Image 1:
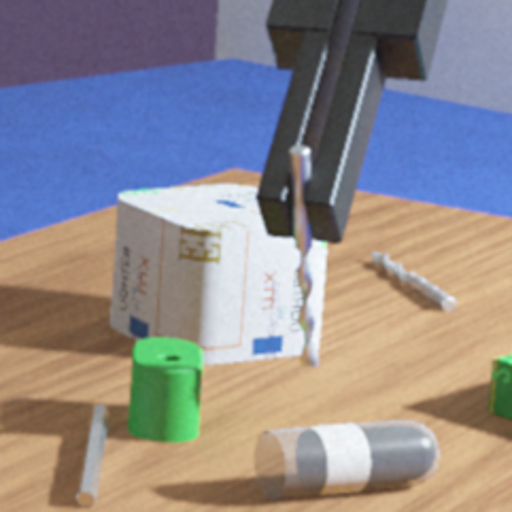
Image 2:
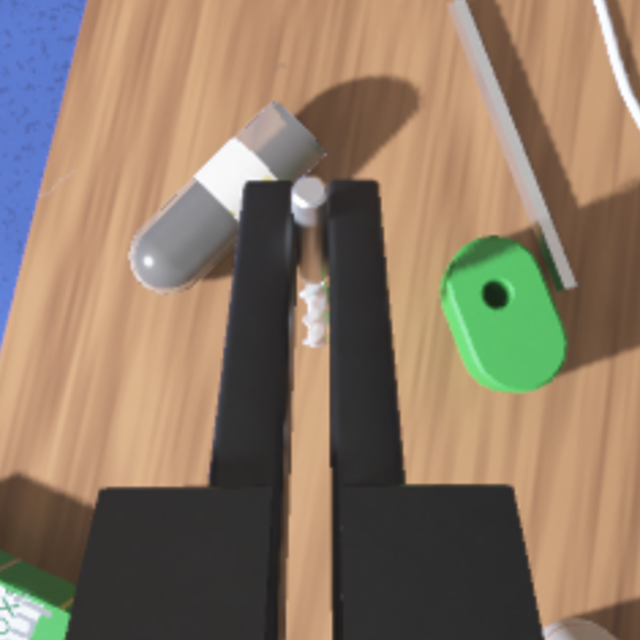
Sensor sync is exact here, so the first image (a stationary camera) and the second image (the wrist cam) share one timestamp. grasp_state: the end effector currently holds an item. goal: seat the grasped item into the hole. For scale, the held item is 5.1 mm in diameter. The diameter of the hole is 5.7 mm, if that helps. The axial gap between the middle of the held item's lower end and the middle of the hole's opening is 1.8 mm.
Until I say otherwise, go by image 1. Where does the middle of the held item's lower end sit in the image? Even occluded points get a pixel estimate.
[308, 364]
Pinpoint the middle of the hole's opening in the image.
[169, 357]
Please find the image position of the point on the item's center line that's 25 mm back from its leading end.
[305, 284]
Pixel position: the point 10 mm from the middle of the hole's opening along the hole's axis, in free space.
[171, 322]
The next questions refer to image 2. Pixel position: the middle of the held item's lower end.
[316, 341]
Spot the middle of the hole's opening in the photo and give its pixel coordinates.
[497, 294]
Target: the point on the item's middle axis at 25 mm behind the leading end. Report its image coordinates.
[314, 296]
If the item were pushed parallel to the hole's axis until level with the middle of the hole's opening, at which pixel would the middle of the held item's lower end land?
[316, 342]
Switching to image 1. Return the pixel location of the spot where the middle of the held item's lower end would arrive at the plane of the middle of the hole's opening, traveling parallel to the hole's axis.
[308, 370]
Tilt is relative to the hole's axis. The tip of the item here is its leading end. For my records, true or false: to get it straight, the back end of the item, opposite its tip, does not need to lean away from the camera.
False
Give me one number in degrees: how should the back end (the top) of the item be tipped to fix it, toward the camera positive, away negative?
-15°
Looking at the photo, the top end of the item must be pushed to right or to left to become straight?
right
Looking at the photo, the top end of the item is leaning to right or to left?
left
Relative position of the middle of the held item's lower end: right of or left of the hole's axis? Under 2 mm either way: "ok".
right
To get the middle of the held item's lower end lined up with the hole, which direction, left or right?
left
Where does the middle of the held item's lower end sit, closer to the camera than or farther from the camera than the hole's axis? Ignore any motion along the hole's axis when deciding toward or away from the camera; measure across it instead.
closer
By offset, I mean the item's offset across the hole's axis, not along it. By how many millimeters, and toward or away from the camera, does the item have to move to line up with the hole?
1.4 mm away from the camera.
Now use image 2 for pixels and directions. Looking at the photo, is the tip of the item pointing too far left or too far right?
It's pointing too far left.
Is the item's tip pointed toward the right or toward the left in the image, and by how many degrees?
Toward the left, 2°
